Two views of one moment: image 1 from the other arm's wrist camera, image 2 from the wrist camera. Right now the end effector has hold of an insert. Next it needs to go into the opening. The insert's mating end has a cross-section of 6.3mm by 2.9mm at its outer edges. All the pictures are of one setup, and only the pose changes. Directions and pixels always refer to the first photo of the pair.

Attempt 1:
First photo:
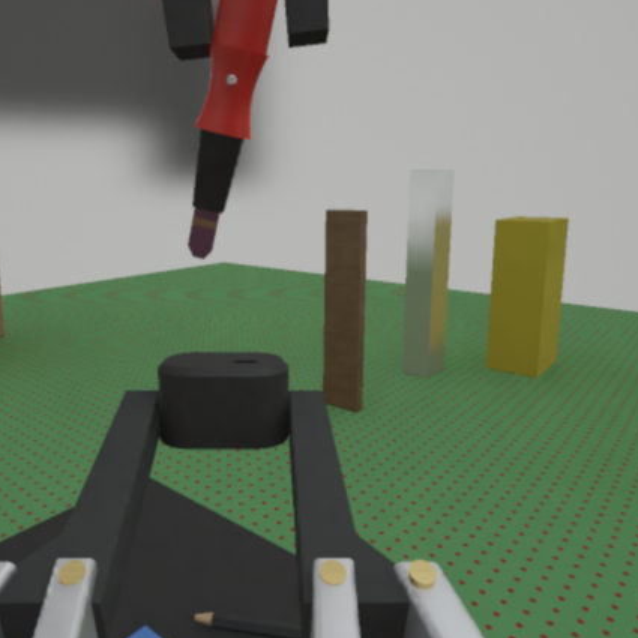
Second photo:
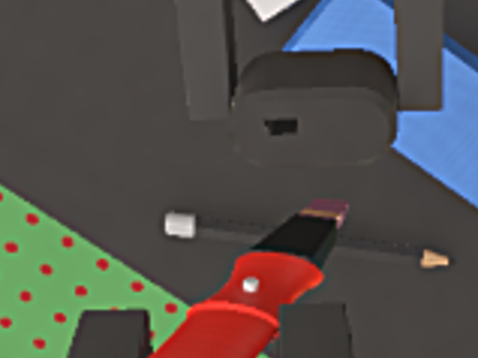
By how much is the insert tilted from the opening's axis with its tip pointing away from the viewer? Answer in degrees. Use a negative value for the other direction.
13
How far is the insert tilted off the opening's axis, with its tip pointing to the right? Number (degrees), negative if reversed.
-12
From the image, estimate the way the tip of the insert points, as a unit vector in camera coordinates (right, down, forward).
[-0.22, 0.91, 0.35]

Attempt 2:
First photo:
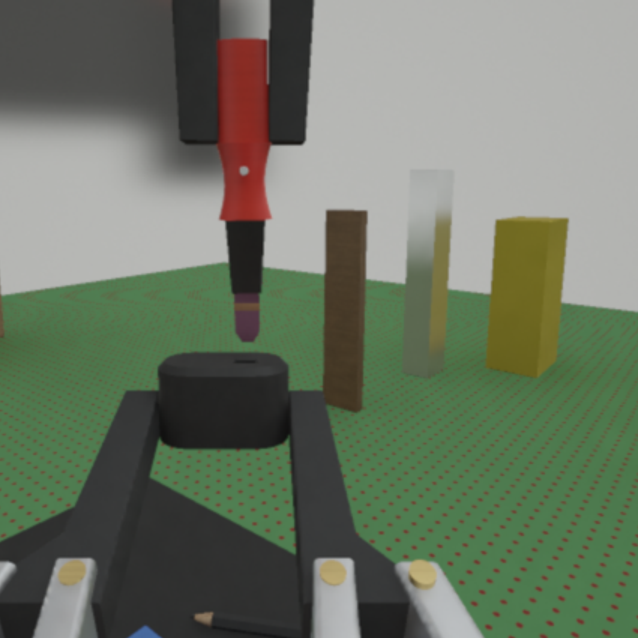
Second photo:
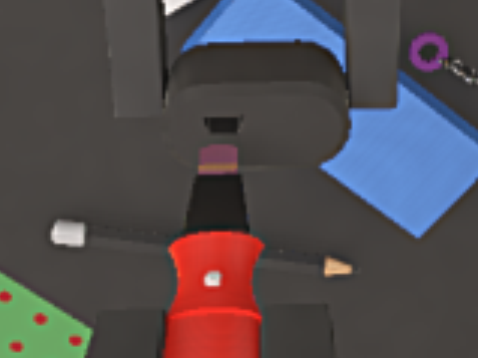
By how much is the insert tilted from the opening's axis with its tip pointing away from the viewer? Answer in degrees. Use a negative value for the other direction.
0
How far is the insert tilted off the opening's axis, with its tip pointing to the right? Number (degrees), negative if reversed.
1
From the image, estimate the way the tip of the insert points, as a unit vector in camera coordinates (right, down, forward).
[0.02, 0.99, 0.15]

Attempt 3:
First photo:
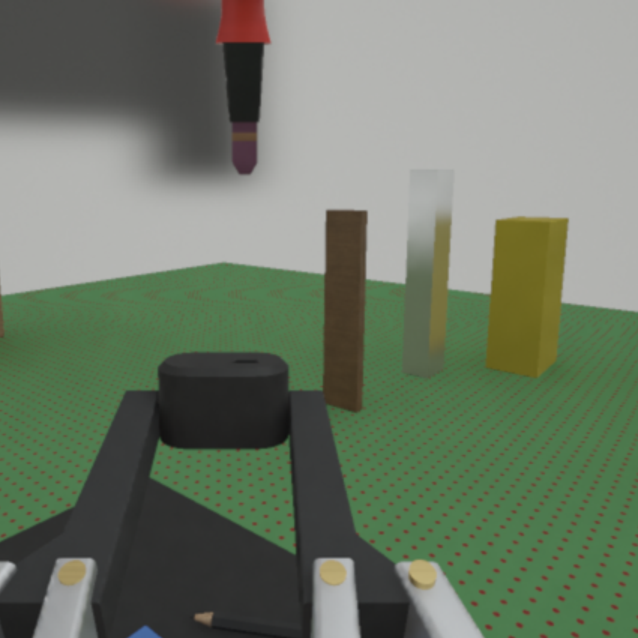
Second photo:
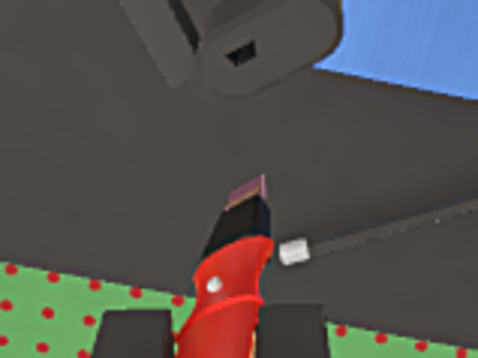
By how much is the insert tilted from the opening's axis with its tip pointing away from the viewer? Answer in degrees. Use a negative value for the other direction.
6
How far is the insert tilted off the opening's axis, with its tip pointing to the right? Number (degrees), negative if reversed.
0
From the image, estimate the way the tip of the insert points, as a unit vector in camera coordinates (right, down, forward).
[0.00, 0.97, 0.25]

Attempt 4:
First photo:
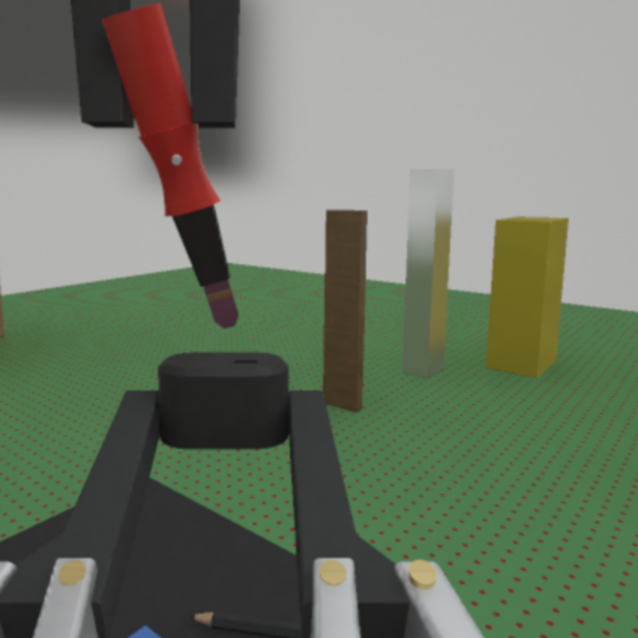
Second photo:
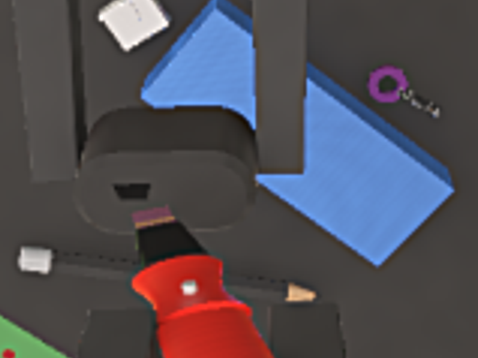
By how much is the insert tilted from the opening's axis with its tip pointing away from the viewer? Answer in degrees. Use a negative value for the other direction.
13
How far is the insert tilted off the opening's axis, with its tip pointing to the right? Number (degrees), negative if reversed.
15
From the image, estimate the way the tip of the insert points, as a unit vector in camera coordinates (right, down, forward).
[0.25, 0.90, 0.36]
